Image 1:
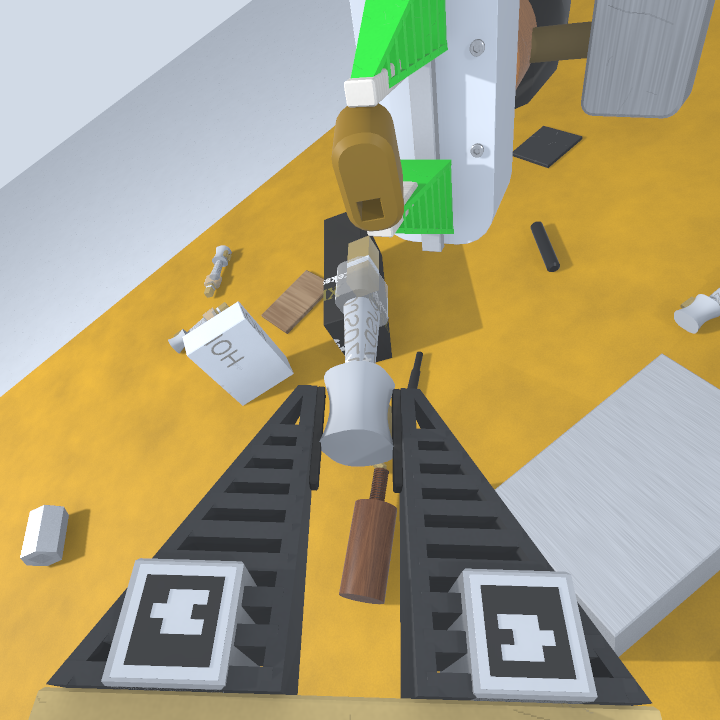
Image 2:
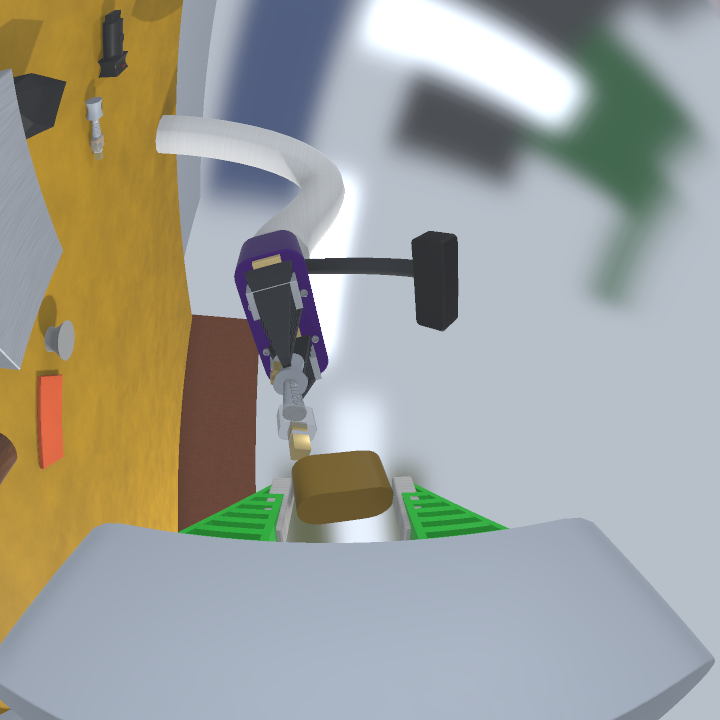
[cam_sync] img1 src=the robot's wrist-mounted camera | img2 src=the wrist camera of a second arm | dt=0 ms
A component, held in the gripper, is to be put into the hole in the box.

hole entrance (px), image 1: [370, 210]
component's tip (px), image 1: [363, 247]
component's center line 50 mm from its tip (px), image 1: [359, 389]
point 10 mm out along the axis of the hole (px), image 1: [370, 232]
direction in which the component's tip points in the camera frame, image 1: [0.03, -0.80, 0.60]
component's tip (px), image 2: [301, 455]
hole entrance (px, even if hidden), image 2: [317, 469]
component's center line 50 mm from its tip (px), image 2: [290, 381]
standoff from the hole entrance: 10.5 mm
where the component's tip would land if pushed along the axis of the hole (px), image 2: [304, 475]
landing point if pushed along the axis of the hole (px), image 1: [364, 224]

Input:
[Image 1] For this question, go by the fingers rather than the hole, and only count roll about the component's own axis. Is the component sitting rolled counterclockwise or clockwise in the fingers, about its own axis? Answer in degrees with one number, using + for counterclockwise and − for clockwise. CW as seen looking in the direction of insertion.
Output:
+28.7

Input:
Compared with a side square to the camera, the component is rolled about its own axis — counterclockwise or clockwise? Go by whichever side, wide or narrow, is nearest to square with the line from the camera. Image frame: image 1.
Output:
counterclockwise

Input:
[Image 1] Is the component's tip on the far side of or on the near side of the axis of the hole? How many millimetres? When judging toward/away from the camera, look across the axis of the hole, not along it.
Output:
far side, 5.1 mm

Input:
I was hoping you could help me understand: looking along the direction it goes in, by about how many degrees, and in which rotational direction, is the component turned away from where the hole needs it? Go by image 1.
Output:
14.5° counterclockwise

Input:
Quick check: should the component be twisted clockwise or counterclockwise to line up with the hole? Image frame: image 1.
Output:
clockwise

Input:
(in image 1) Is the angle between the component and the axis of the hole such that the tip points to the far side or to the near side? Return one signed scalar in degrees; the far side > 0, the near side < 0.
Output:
+0.1

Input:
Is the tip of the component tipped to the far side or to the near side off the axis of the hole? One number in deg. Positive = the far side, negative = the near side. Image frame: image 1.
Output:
+0.1
